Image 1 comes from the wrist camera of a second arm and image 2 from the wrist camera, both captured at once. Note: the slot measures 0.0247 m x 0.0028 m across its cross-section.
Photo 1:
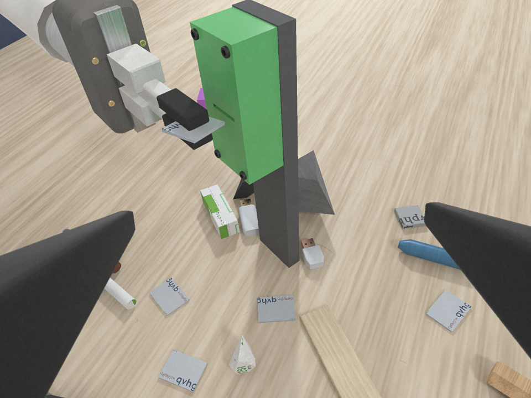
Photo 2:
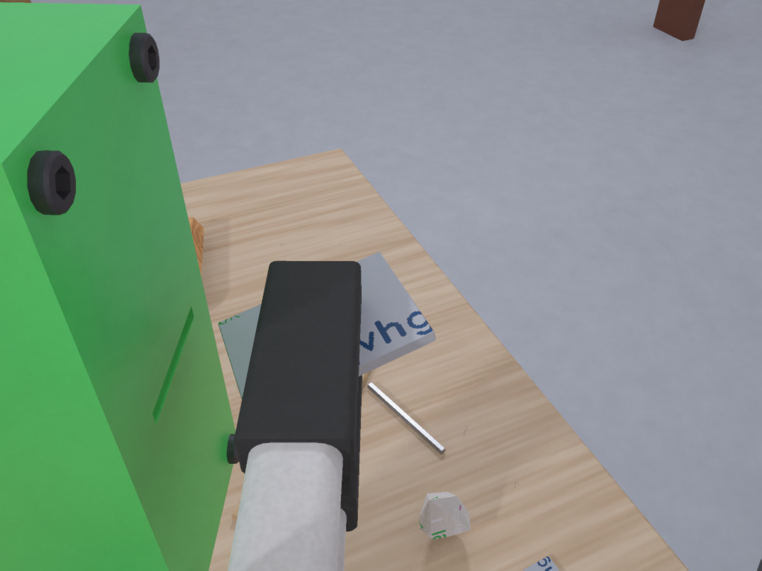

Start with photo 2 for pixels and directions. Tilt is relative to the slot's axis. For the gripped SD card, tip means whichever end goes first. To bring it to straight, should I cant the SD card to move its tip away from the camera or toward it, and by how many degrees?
Tip away from the camera, 7°
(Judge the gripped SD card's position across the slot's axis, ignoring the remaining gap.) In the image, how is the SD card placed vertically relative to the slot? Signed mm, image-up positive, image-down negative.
-1 mm
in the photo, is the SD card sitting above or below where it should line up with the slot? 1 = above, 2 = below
2
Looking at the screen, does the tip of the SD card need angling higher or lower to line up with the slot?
Higher
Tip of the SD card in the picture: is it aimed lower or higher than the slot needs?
lower
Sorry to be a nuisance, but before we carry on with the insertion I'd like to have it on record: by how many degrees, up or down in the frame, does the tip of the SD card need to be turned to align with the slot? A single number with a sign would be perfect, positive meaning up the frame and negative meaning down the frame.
+26°
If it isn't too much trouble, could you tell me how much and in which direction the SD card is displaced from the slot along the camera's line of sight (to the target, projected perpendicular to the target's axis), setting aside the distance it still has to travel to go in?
1 mm toward the camera
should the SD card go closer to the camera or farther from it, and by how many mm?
farther from the camera, 1 mm
